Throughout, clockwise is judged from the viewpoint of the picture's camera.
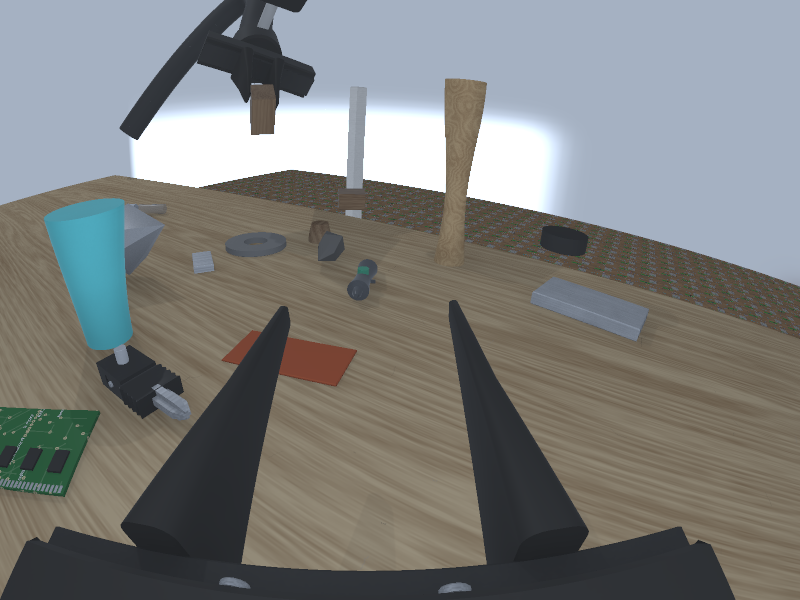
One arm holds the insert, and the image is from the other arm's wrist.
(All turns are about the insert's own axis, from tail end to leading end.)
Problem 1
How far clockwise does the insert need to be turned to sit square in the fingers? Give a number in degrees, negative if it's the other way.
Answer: 21
